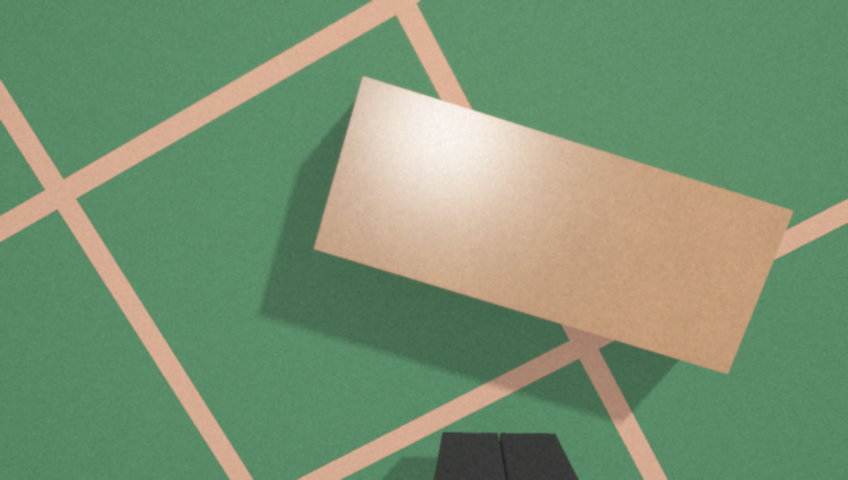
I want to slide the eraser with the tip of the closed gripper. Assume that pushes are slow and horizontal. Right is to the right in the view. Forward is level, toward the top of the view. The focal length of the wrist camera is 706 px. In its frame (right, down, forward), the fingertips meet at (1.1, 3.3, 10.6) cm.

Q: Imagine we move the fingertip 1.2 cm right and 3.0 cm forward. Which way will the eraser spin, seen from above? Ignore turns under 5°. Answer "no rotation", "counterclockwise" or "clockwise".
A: counterclockwise
